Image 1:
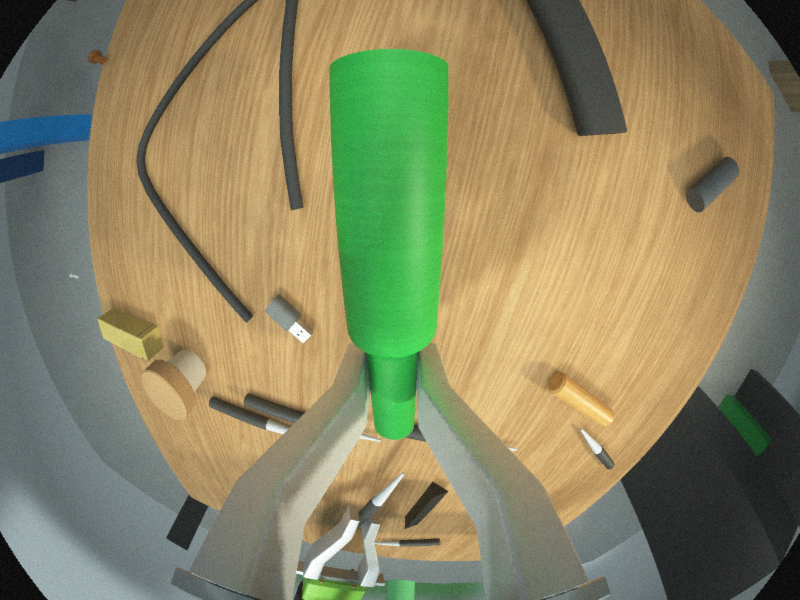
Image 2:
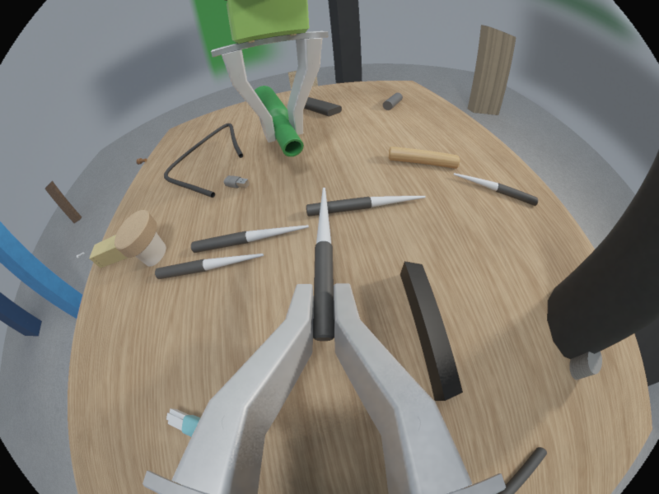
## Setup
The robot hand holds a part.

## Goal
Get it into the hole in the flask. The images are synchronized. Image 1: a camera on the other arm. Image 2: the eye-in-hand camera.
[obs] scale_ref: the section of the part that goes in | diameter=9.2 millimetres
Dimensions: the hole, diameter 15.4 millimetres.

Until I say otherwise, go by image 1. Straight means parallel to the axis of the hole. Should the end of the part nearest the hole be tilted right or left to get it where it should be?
left
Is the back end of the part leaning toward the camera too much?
Yes
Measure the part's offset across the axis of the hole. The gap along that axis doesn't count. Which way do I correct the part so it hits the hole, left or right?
left
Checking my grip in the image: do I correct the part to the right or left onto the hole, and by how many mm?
Left, 5 mm
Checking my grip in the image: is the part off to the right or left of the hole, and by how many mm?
Right, 5 mm
